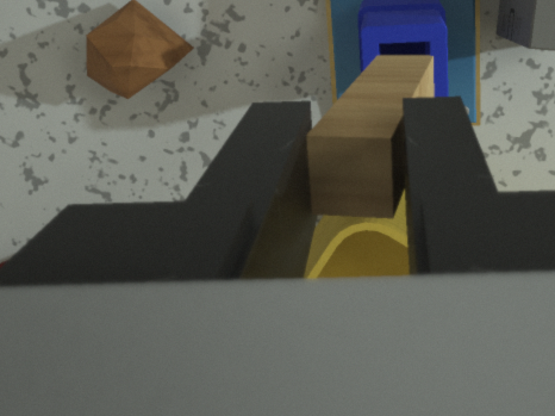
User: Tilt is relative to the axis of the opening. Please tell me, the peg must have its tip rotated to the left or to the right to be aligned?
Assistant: To the left.

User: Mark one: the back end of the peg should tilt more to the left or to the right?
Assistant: right

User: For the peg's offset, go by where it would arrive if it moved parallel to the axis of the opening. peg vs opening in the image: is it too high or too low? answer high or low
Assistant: high

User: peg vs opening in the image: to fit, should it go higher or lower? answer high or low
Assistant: low
